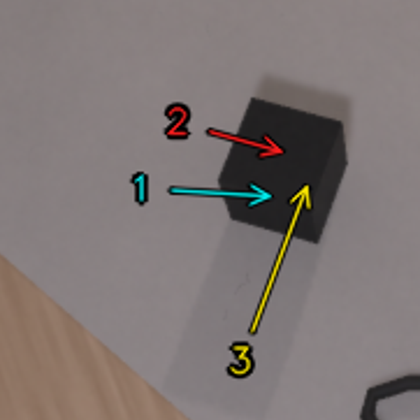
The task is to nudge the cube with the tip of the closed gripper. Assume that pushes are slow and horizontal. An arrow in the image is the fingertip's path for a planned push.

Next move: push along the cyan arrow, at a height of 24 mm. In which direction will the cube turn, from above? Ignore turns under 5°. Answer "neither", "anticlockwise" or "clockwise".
anticlockwise
